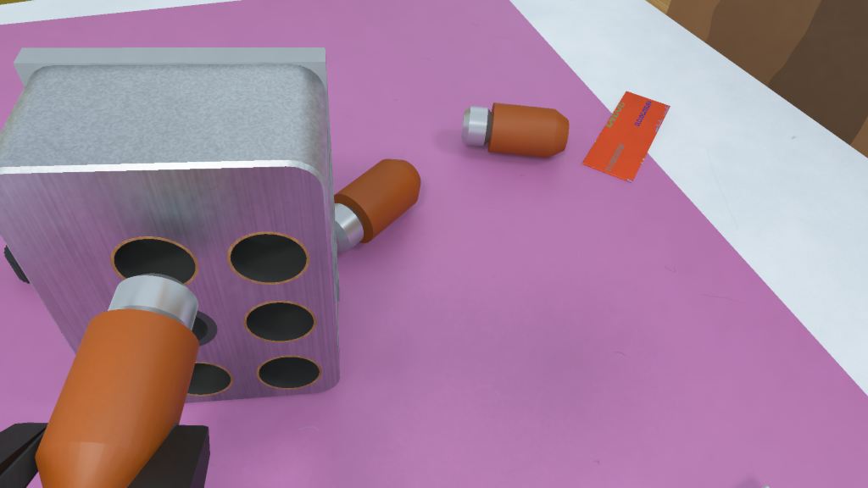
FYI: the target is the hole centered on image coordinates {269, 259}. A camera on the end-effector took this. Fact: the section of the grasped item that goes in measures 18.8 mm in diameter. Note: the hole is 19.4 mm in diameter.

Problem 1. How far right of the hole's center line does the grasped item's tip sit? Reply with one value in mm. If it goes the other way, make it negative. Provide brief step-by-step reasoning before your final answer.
Tip at (161, 289), hole at (269, 259)
Gap along the axis ≈ 10.1 mm
Pushed straight in, it lands at (167, 258)
Its miss has a component of 100.9 px left
Scale that way ≈ 4.08 px/mm
Offset = 100.9 / 4.08 = 24.7 mm
=> -24.7
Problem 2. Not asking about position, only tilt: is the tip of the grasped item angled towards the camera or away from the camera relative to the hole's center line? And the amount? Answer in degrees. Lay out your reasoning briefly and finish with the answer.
Tip at (161, 289)
30 mm back along its center line: (123, 403)
If it were straight, that would be at (138, 400)
The difference has a component of 4.2 px away from the camera
At about 2.33 px/mm, that's 4.2 / 2.33 = 1.8 mm
Its rear end leans asin(1.8 / 30) = 3° that way, so its tip points towards the camera
=> towards, 3 degrees
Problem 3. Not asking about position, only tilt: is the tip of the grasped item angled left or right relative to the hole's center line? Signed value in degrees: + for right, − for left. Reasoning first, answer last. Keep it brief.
Tip at (161, 289)
30 mm back along its center line: (123, 403)
If it were straight, that would be at (138, 400)
The difference has a component of 15.5 px left
At about 5.12 px/mm, that's 15.5 / 5.12 = 3.0 mm
Its rear end leans asin(3.0 / 30) = 6° that way, so its tip points right
=> 6
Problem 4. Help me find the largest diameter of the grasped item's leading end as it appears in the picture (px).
58 px
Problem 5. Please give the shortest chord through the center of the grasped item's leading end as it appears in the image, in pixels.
30 px
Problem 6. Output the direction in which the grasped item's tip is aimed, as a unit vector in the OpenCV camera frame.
[-0.01, -0.76, 0.65]
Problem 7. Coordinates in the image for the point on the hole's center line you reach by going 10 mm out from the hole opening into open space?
(267, 289)
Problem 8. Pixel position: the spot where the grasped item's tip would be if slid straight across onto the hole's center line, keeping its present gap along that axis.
(267, 289)
